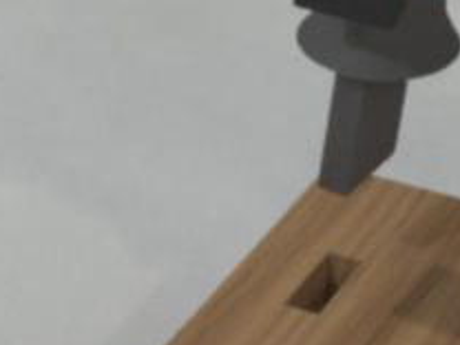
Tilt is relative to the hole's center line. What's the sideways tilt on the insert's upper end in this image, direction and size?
Right, 2.9°
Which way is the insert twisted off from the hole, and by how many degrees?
Clockwise, 4.3°
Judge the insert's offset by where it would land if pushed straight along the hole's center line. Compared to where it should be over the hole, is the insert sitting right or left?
right
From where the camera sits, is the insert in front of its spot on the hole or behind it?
behind
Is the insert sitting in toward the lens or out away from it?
out
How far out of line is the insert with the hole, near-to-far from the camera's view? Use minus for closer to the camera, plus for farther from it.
+5.8 mm
